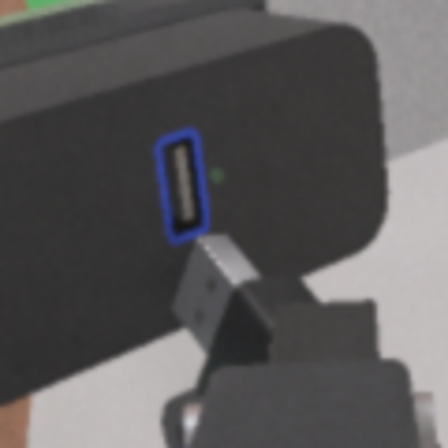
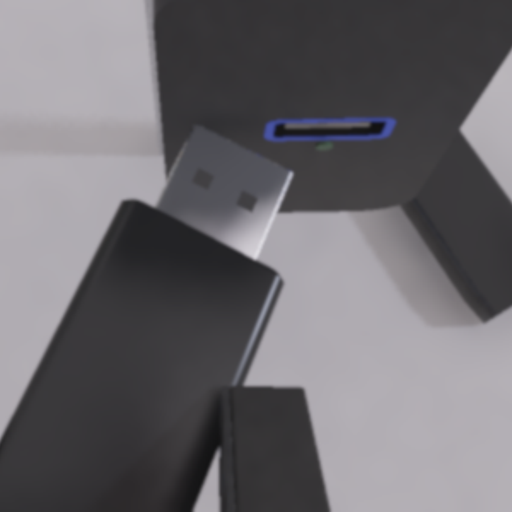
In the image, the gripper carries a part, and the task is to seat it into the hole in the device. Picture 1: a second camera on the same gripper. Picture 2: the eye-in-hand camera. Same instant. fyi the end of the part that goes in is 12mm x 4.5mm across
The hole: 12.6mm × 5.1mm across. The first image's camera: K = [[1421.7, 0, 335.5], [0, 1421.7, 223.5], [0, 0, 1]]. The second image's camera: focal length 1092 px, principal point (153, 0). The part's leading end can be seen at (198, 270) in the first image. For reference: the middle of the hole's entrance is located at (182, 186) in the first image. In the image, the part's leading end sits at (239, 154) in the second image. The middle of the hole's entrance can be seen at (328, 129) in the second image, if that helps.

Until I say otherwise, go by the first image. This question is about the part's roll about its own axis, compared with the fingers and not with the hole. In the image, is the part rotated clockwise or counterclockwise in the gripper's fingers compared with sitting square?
clockwise
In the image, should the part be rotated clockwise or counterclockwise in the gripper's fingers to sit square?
counterclockwise
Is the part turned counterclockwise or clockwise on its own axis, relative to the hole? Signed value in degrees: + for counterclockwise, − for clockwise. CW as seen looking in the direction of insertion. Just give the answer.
-11
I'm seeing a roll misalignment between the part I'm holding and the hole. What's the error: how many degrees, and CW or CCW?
11° CW
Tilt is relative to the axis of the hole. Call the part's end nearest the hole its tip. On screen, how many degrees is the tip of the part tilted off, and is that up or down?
26°, up
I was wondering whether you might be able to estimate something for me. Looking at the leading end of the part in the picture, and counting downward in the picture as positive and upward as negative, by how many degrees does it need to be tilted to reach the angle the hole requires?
+26°
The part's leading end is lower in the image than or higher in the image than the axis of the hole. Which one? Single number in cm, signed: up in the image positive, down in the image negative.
-0.97
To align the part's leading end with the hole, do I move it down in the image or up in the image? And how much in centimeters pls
0.97 cm up
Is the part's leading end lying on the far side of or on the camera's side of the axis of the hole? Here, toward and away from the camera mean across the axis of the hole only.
far side
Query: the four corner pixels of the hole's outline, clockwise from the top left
(160, 145), (192, 134), (204, 226), (173, 238)
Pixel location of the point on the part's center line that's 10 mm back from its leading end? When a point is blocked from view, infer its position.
(236, 321)
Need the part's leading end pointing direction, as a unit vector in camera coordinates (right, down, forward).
[-0.54, -0.61, 0.58]
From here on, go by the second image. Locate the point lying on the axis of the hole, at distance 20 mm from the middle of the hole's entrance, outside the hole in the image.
(343, 308)
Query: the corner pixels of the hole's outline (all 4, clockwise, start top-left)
(275, 122), (387, 120), (380, 135), (272, 137)
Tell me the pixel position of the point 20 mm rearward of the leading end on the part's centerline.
(166, 315)
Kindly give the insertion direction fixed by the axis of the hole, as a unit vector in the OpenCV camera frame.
[-0.01, -0.90, 0.44]
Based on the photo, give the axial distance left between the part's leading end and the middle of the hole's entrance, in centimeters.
0.33
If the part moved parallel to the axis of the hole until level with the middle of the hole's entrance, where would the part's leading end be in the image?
(238, 126)
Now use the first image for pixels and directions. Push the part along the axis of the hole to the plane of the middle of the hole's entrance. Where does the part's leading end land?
(182, 265)
